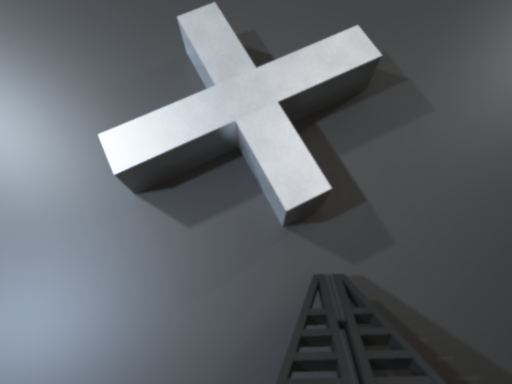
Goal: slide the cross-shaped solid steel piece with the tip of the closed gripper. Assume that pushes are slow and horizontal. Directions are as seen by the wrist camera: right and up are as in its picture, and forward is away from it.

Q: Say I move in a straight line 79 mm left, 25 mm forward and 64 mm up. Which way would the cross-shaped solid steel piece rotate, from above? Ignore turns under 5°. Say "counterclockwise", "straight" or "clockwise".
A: clockwise

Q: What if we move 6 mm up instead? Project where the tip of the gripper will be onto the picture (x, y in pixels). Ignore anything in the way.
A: (328, 265)

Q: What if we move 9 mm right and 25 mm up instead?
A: (349, 216)
